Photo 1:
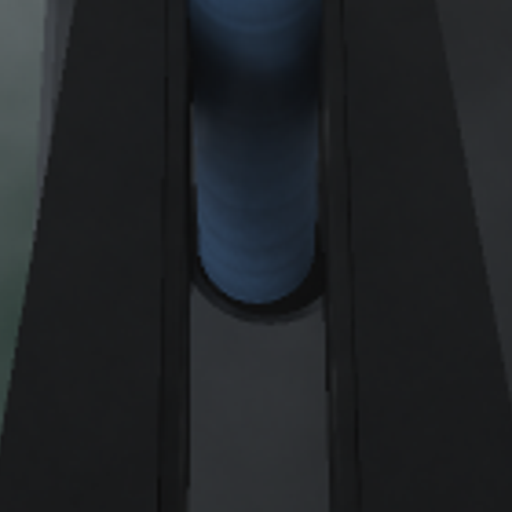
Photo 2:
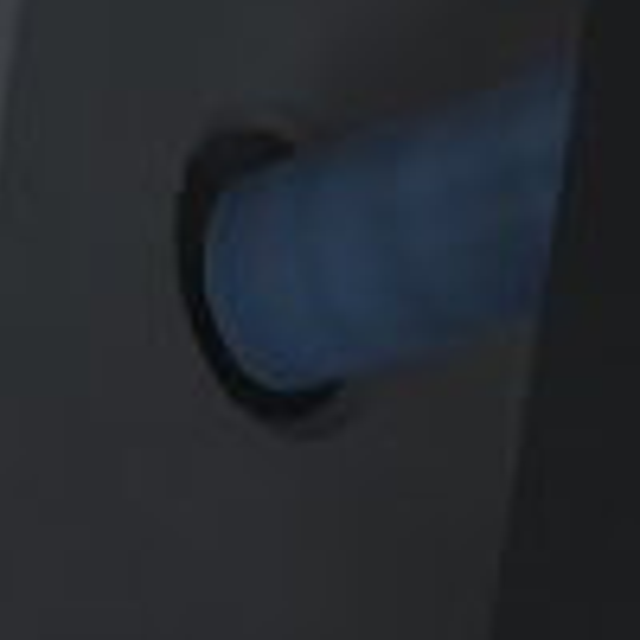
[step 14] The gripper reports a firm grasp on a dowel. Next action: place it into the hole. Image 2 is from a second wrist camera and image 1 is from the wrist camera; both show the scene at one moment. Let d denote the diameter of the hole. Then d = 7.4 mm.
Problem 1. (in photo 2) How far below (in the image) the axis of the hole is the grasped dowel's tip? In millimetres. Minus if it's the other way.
0.3

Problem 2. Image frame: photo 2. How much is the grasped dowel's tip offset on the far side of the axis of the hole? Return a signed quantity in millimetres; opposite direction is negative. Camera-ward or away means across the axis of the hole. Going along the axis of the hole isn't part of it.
-0.8

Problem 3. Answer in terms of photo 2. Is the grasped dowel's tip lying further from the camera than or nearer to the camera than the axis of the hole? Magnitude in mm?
0.8 mm nearer
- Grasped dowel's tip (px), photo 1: [257, 244]
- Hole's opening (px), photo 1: [268, 232]
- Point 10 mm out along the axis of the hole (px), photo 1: [268, 139]
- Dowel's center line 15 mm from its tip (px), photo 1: [255, 101]
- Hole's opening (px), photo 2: [287, 265]
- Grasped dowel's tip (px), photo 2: [275, 280]
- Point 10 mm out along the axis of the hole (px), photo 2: [590, 163]
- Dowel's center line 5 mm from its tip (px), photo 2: [425, 230]
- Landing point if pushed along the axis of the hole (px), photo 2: [270, 281]
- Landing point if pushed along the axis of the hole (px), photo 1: [257, 245]
